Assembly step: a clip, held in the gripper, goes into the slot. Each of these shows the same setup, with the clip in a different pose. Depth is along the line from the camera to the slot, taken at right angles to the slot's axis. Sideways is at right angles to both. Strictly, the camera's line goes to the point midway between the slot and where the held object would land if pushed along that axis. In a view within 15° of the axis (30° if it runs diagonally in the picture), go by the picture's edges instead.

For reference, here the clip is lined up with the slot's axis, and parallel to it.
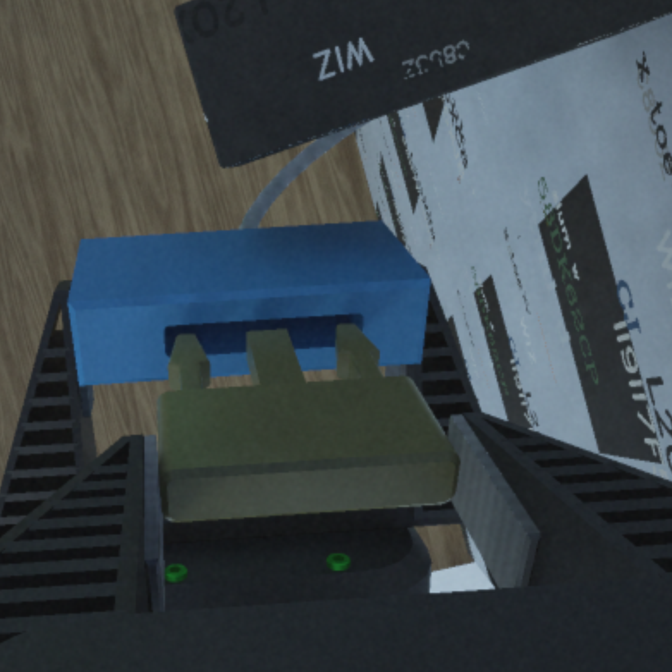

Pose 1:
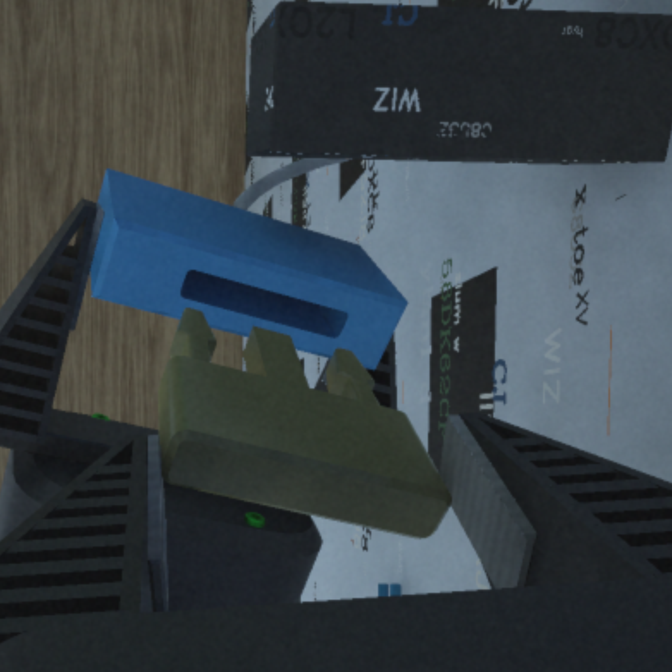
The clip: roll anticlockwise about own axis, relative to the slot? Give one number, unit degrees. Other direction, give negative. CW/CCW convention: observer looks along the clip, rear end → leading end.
2
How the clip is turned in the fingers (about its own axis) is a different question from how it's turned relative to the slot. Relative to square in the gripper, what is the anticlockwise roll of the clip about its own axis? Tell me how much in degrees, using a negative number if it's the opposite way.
-20
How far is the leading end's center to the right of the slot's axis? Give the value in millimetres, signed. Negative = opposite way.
-3.1

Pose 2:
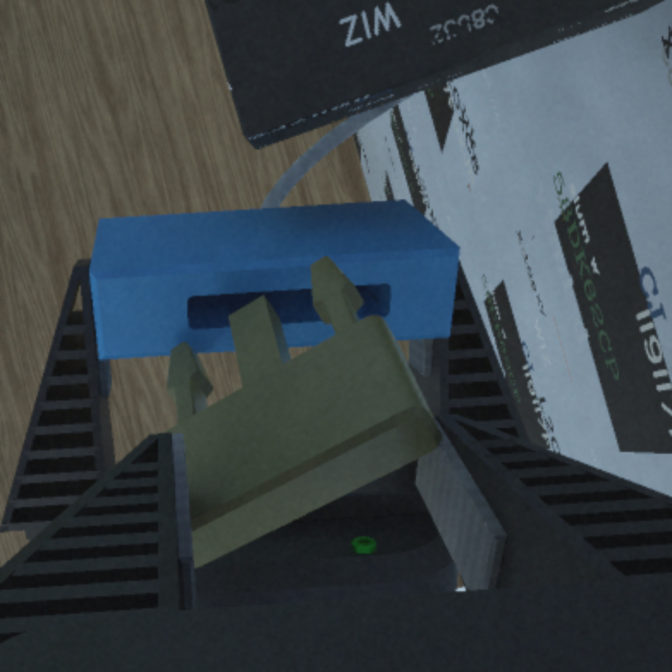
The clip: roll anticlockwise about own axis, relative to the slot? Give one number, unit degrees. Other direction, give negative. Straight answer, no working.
31
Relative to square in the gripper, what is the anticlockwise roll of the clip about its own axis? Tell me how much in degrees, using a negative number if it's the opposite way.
31
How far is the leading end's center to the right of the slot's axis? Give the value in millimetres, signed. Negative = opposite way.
-6.4

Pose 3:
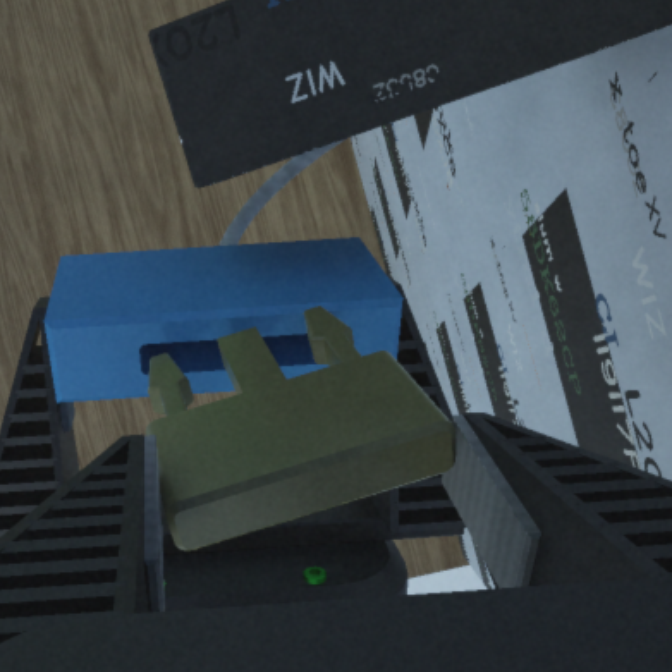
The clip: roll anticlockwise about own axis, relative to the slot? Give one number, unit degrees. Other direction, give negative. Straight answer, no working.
11
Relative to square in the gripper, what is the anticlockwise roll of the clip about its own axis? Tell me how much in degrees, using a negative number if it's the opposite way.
11

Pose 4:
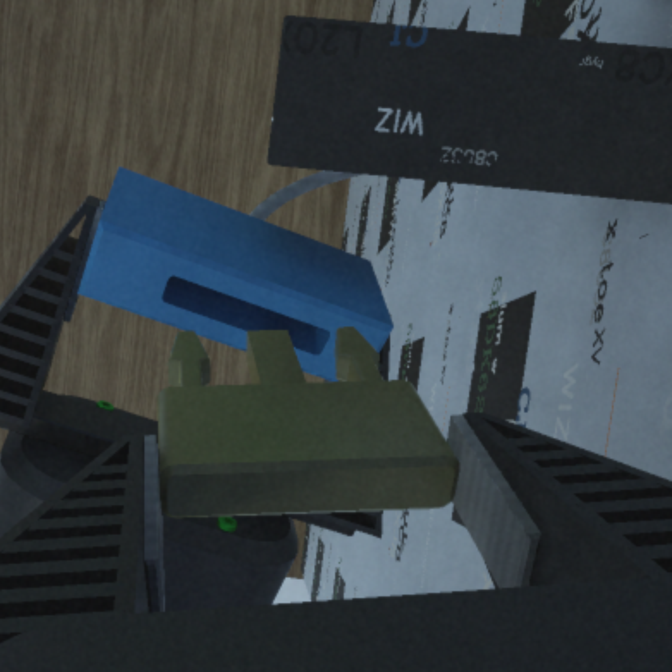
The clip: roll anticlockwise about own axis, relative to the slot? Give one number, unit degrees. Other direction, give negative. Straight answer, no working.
20
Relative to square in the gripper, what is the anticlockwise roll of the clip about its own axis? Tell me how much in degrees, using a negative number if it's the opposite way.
-2
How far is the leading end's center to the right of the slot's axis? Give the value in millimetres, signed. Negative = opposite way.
3.4

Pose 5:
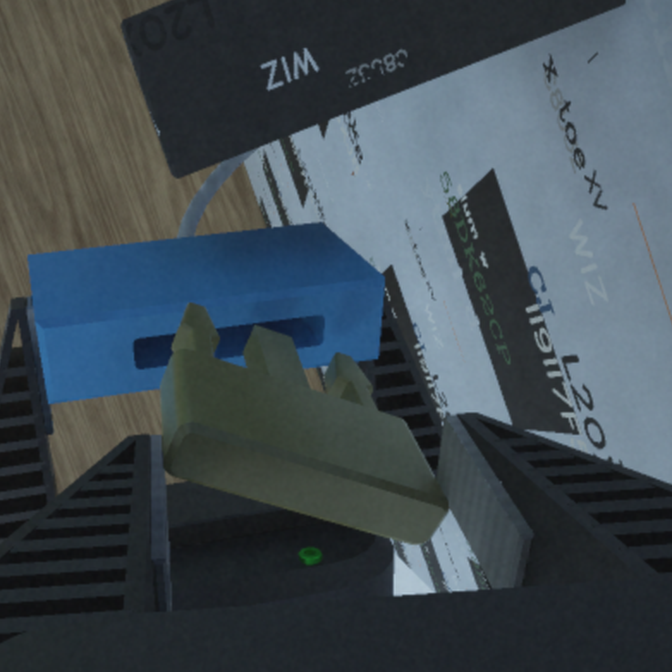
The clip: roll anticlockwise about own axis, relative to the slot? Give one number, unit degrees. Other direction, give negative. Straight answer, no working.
-23
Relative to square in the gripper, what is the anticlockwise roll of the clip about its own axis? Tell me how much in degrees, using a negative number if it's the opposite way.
-23
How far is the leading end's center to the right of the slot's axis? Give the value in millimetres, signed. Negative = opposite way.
5.1
